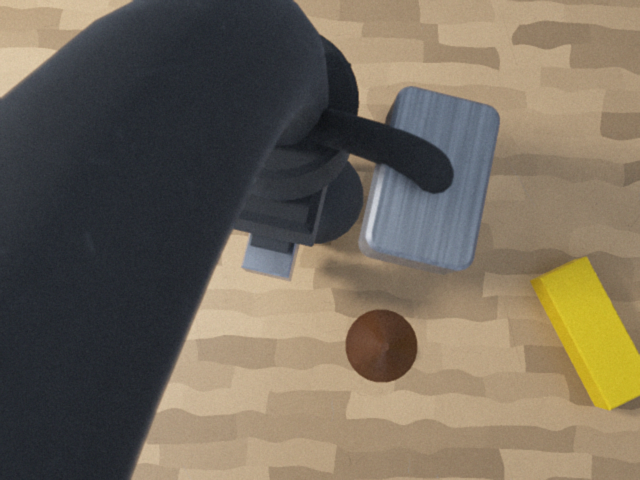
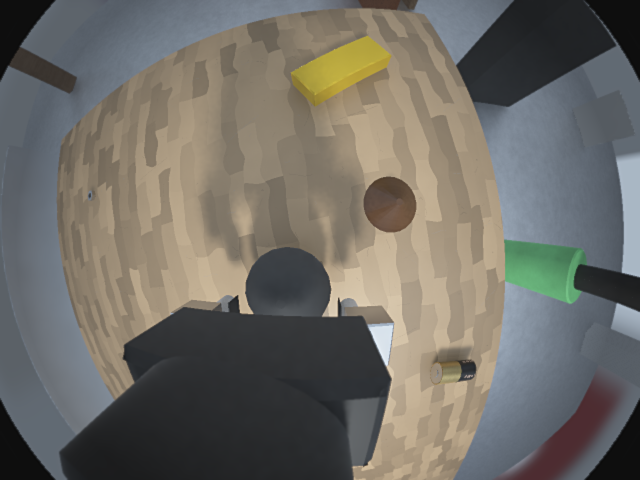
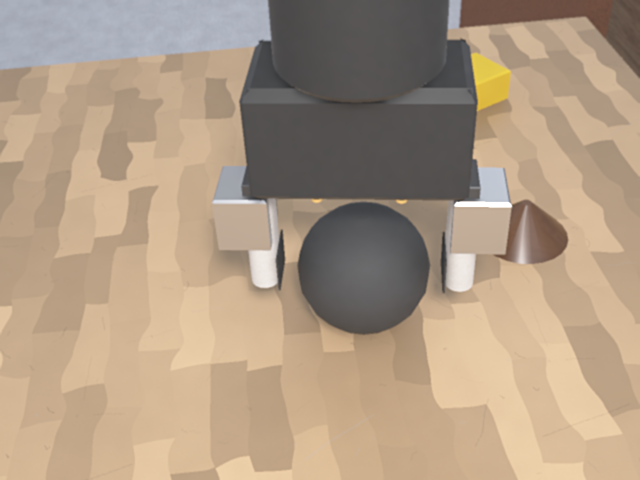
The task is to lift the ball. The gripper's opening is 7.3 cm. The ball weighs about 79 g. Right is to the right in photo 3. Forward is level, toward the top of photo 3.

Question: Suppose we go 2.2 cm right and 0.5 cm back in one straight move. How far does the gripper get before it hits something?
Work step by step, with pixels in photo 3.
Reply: Path of the gripper's tip: (361, 276) to (411, 282)
Height above the table: 3.9 cm to 3.9 cm
After 0.7 cm, a finger hits the ball at (299, 261).
Answer: About 0.7 cm
